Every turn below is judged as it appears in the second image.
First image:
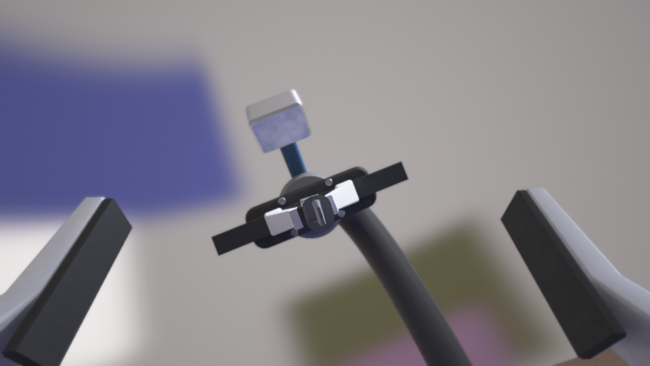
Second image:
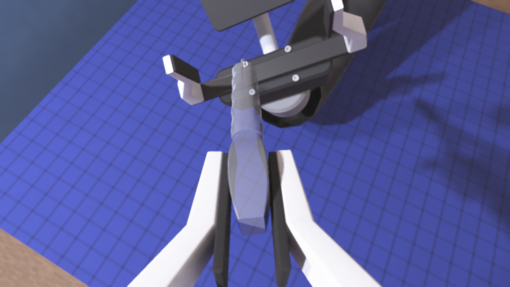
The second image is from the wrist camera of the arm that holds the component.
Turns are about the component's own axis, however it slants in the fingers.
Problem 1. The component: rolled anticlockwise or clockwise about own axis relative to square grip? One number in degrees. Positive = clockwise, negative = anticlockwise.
-4
